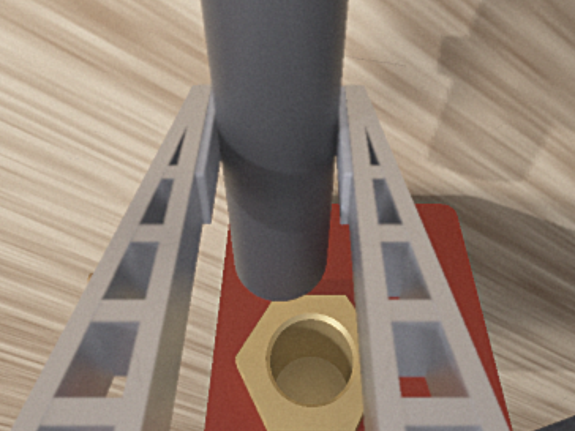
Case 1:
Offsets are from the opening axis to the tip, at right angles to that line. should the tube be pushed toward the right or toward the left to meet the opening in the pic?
toward the right

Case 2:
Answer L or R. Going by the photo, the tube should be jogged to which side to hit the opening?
R

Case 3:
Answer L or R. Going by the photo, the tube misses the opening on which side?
L

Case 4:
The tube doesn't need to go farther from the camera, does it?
No, it doesn't.

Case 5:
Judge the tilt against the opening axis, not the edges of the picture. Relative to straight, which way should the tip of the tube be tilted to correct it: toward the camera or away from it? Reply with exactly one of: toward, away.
toward

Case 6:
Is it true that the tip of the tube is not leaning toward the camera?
Yes

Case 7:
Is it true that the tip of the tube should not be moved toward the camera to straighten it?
No
